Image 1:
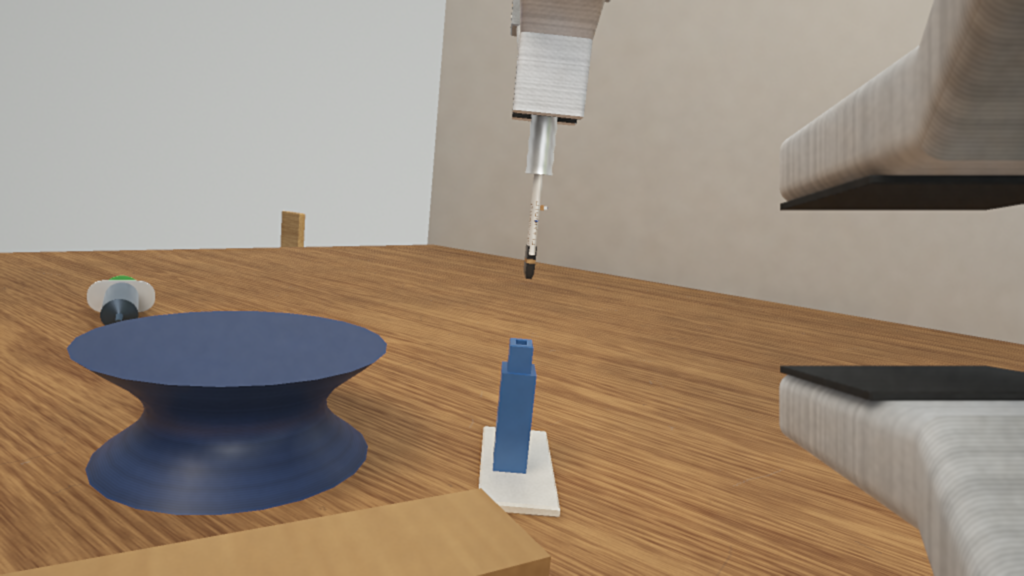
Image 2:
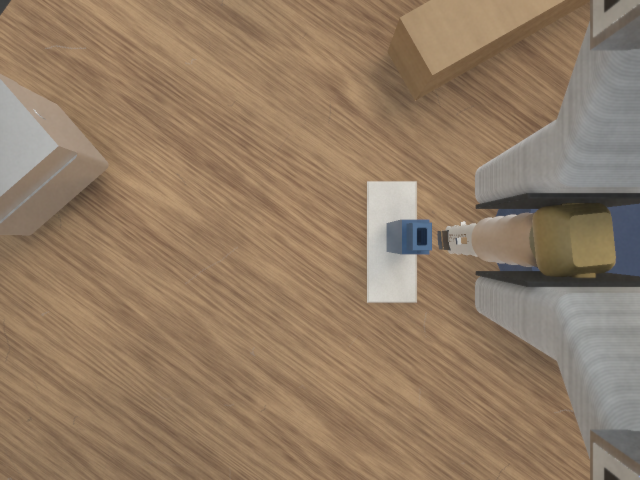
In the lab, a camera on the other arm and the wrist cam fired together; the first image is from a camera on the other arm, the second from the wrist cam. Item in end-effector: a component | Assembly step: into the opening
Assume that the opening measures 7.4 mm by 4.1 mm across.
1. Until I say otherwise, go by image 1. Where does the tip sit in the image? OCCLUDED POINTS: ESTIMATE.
(528, 278)
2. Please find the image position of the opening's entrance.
(521, 342)
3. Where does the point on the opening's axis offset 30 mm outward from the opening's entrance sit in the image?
(529, 261)
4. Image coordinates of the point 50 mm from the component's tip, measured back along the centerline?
(542, 138)
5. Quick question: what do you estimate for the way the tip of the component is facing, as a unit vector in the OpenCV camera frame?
[-0.10, 0.98, 0.15]
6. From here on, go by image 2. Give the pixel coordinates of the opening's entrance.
(422, 236)
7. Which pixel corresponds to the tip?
(440, 239)
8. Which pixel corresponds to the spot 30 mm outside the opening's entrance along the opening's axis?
(447, 235)
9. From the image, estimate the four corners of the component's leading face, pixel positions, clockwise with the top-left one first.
(437, 234), (442, 233), (444, 245), (438, 245)
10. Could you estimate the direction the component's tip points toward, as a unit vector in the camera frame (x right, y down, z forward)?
[0.00, 0.00, 1.00]
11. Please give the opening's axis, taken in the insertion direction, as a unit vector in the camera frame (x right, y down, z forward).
[0.00, 0.00, 1.00]
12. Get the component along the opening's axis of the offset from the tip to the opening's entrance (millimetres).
23.6 mm
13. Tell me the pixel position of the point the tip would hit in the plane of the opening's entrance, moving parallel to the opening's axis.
(421, 239)
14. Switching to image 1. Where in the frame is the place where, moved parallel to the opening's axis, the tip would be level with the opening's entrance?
(521, 341)
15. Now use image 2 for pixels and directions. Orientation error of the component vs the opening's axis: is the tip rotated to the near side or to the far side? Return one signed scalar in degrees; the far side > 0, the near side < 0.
0
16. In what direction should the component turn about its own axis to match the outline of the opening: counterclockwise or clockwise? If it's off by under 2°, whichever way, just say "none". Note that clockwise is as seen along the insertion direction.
Clockwise
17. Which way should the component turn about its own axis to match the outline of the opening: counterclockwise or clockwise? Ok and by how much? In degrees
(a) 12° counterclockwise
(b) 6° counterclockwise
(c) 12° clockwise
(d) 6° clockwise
d
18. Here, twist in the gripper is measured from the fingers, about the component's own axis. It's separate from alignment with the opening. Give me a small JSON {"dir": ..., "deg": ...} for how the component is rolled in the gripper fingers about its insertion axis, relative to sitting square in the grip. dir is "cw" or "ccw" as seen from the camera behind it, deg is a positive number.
{"dir": "ccw", "deg": 6}
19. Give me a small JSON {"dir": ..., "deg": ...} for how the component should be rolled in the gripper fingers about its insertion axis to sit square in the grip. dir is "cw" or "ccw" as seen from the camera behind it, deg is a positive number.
{"dir": "cw", "deg": 6}
